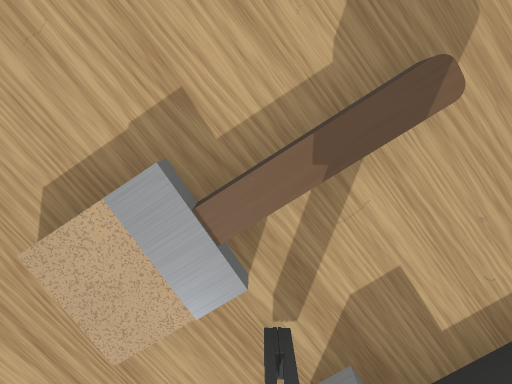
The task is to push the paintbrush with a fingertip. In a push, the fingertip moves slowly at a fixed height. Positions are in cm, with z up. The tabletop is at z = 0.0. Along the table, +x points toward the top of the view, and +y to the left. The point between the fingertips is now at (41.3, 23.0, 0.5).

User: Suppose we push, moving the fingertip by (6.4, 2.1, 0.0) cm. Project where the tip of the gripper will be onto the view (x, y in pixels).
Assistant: (227, 204)

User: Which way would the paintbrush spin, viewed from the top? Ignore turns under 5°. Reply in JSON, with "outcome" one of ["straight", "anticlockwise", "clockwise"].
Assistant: {"outcome": "anticlockwise"}
